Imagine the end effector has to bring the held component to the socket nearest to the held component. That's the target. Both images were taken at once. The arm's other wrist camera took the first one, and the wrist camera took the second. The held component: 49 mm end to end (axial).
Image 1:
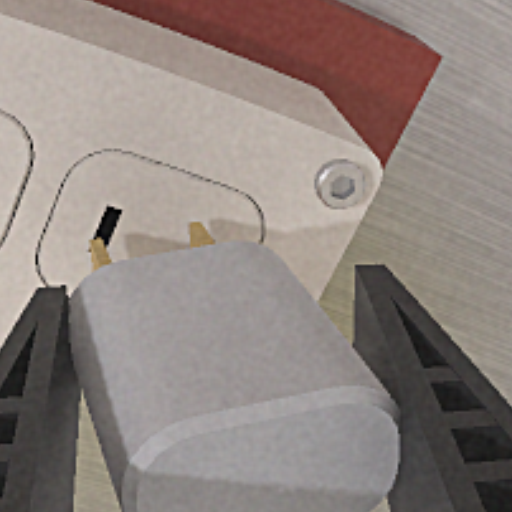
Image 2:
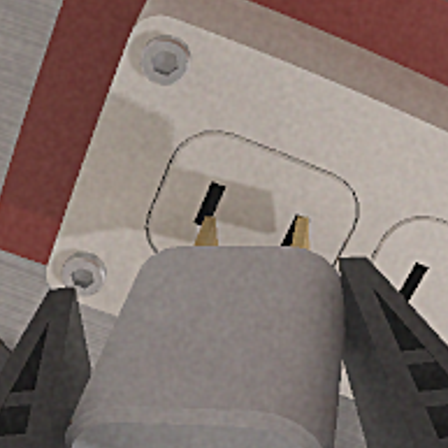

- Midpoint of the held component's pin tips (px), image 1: (146, 251)
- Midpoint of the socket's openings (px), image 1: (150, 245)
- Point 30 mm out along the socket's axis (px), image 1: (179, 369)
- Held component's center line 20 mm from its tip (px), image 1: (186, 325)
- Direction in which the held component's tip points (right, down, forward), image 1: [-0.28, -0.54, 0.80]
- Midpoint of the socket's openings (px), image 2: (251, 220)
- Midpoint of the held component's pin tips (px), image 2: (257, 236)
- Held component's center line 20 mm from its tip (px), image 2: (236, 314)
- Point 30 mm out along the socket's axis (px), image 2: (250, 338)
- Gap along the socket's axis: 3.3 mm
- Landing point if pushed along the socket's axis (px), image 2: (257, 225)
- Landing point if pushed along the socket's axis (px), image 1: (144, 240)
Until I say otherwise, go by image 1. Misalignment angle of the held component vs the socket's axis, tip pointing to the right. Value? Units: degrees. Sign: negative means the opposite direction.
-7
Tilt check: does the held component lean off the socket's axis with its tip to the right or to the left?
Left
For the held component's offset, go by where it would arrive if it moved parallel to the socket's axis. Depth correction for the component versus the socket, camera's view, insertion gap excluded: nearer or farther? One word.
farther
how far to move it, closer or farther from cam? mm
farther, 0.9 mm
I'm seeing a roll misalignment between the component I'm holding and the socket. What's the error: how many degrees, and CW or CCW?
27° CCW
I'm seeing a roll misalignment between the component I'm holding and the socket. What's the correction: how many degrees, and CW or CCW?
27° CW
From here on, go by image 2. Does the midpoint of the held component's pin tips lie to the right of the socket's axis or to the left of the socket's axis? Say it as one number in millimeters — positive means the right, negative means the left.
0.9
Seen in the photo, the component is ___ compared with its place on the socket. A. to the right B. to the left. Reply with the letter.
A
